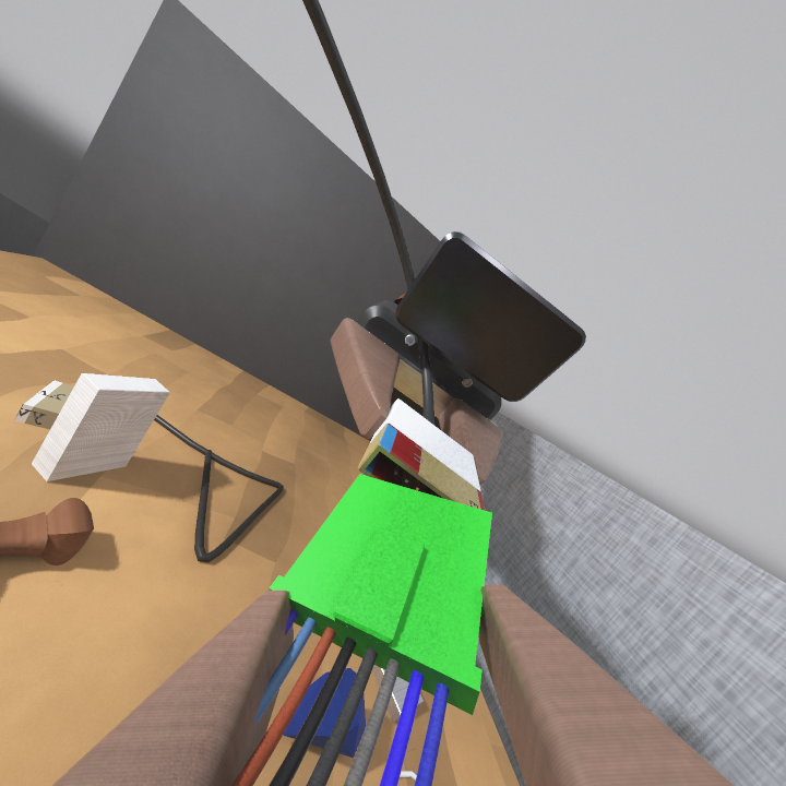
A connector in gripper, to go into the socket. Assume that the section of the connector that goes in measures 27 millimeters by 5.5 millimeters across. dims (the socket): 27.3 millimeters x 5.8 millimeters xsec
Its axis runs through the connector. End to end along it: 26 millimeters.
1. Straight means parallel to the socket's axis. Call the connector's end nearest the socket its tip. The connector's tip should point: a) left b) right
a
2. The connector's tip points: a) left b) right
b
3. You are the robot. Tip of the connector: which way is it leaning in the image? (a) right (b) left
a
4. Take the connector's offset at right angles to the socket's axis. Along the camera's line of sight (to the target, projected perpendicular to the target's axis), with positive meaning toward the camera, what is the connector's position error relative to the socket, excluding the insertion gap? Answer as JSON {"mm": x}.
{"mm": 2.1}
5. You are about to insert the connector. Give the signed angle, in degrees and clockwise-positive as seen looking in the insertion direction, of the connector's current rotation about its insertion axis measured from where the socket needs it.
-33°
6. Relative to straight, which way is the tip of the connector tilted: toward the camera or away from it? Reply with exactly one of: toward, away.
toward
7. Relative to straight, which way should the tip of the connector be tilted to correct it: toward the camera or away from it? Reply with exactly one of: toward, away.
away
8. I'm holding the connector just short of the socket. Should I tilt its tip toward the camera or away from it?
Away from the camera.
